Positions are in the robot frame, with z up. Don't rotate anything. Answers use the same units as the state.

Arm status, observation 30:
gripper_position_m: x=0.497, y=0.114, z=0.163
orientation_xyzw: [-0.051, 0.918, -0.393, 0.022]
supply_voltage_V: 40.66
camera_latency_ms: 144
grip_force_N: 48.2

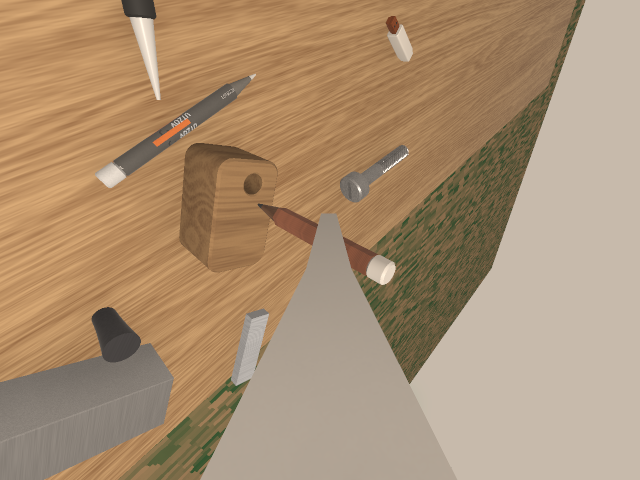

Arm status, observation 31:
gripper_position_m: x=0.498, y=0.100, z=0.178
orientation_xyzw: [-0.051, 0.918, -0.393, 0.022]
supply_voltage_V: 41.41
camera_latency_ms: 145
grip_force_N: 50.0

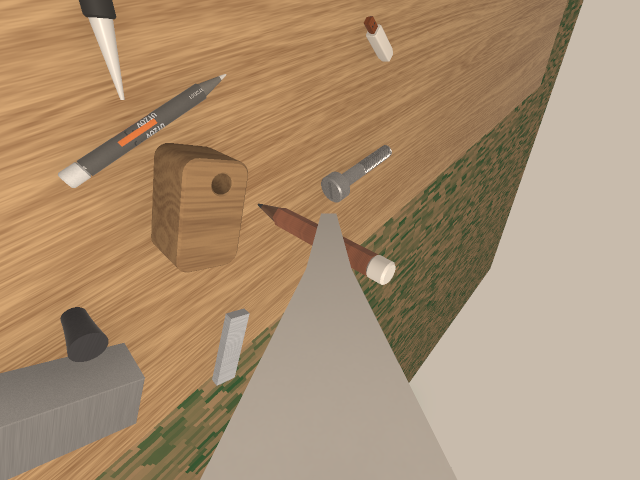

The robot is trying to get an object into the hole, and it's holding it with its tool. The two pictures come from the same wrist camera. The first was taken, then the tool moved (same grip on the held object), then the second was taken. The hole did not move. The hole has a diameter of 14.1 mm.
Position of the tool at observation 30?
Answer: x=0.497, y=0.114, z=0.163

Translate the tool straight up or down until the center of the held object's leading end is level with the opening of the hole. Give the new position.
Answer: x=0.498, y=0.100, z=0.137
